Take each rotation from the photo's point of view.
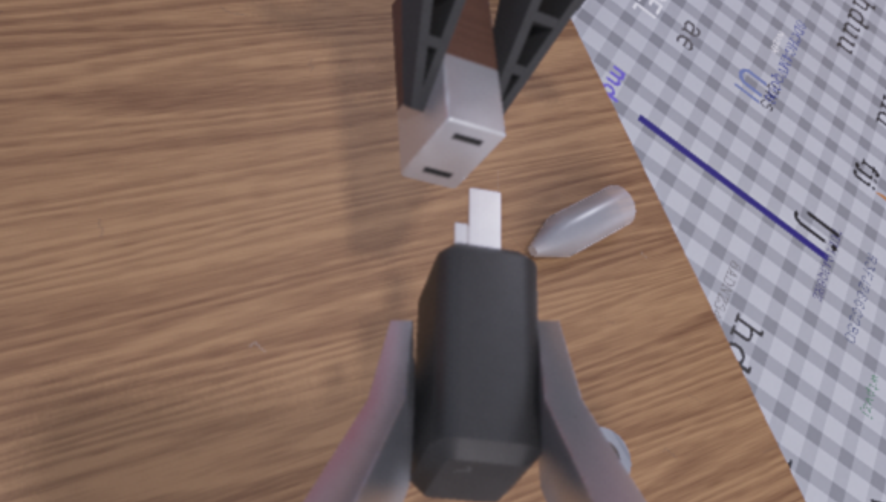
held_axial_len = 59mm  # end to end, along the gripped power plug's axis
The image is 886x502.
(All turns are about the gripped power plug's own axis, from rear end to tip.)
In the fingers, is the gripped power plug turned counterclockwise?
no
